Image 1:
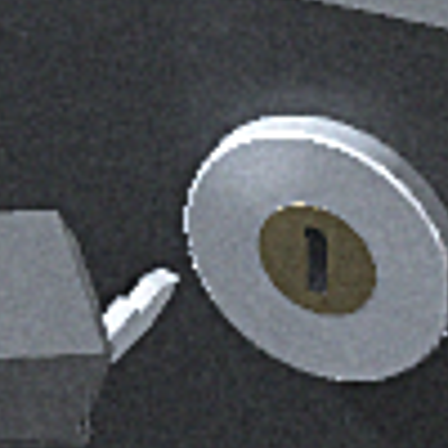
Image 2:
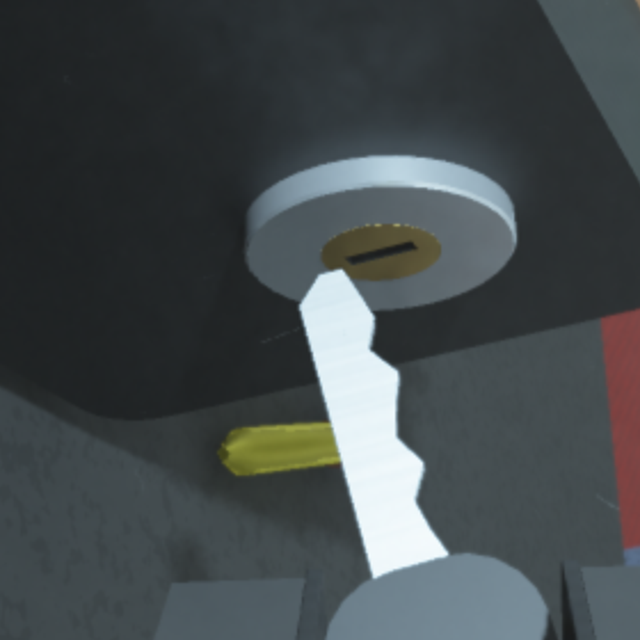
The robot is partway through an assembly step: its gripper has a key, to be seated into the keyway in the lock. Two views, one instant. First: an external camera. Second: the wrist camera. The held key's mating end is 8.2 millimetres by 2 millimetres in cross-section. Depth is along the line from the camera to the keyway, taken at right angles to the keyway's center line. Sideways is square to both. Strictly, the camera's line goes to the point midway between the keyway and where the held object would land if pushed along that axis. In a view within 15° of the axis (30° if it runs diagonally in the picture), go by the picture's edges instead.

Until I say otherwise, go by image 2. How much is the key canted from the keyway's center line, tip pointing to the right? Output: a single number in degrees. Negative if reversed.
-11
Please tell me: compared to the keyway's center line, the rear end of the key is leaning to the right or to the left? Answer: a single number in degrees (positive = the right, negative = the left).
+11
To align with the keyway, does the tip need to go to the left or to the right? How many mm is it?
6 mm right
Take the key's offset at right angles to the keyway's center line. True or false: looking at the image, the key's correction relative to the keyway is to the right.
True
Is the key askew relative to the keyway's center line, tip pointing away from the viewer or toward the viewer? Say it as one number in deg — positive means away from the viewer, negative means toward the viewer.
+3
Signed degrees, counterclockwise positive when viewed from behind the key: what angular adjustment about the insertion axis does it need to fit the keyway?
+21
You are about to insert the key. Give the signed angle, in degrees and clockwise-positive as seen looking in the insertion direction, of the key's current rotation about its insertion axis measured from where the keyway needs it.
+21°
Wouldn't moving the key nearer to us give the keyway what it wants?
No
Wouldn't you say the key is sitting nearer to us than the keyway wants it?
Yes
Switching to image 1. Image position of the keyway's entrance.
[316, 260]
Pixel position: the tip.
[166, 281]
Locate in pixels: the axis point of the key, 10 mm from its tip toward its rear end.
[128, 317]
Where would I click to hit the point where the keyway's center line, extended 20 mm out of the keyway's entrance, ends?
[238, 363]
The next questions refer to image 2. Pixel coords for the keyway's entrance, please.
[381, 253]
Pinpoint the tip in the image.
[331, 277]
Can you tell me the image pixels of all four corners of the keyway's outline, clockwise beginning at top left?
[343, 257], [411, 240], [419, 248], [352, 265]
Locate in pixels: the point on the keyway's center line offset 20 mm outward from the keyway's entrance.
[391, 411]
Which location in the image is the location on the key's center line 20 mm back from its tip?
[379, 444]
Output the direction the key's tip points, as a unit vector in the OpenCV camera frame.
[-0.28, -0.85, 0.45]
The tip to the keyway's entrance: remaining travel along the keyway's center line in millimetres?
9 mm
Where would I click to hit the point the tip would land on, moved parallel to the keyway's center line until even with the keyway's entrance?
[327, 202]
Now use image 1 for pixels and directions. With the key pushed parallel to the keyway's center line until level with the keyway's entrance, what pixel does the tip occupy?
[202, 236]
